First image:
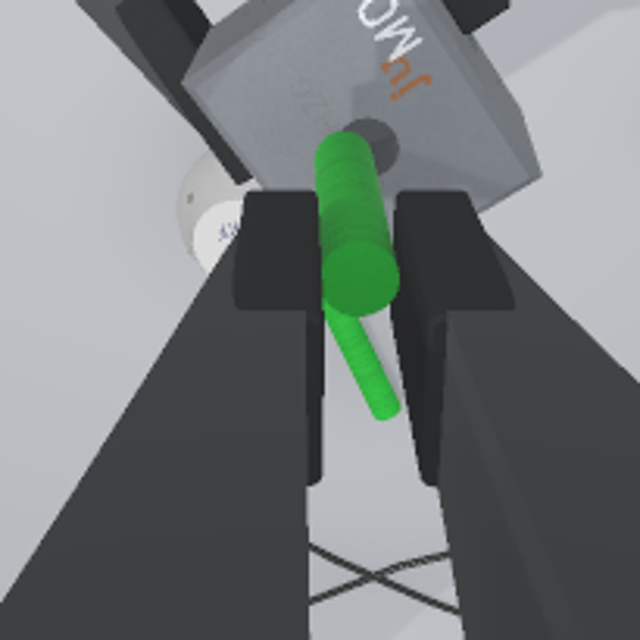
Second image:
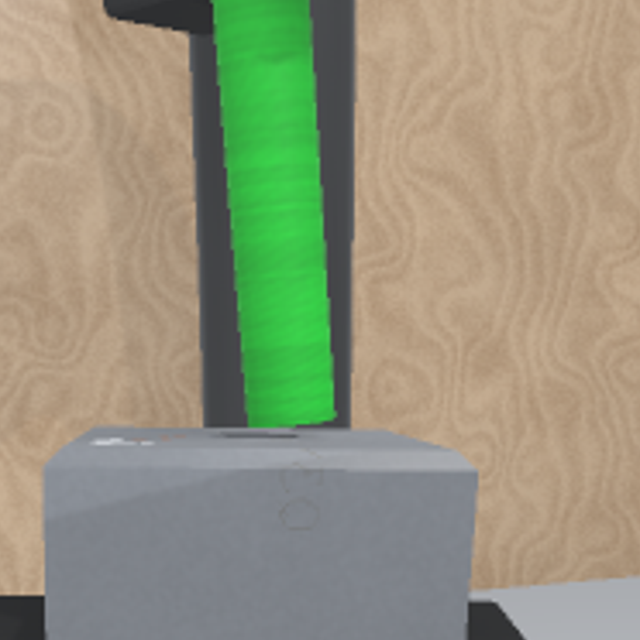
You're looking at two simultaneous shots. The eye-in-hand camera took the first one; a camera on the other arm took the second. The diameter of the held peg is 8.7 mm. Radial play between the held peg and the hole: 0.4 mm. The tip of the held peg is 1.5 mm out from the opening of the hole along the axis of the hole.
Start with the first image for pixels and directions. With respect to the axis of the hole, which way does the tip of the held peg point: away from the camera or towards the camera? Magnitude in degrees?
away, 6.0°

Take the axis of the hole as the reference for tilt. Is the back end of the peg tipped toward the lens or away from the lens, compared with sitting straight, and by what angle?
Toward the lens, 6.0°

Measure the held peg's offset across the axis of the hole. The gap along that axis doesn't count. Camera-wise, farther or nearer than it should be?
Farther

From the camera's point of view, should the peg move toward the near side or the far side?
Toward the near side.

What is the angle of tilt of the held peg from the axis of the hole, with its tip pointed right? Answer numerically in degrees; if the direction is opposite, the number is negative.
-3.6
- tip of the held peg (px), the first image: x=343, y=160
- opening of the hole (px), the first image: x=367, y=148
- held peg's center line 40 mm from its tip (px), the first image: x=355, y=254
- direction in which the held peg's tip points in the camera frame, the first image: [0.01, -0.38, 0.92]
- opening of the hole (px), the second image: x=254, y=435
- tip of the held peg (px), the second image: x=291, y=421
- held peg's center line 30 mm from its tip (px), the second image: x=267, y=91
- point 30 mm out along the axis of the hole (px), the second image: x=263, y=110
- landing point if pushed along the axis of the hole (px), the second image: x=290, y=436
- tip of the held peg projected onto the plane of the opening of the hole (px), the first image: x=343, y=156
